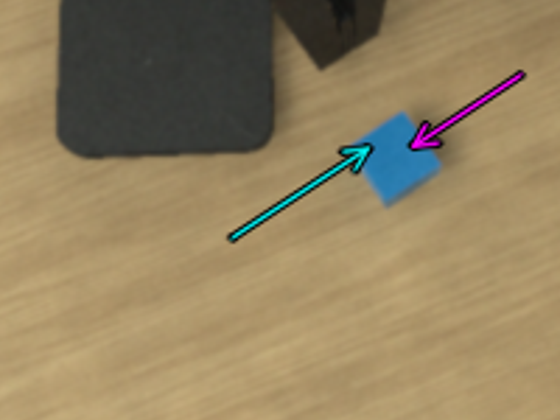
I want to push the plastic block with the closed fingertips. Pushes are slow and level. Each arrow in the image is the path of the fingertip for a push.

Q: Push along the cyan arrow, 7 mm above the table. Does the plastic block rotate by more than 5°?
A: Yes

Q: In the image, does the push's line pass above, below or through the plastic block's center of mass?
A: Above it

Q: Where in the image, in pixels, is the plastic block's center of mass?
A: (394, 160)
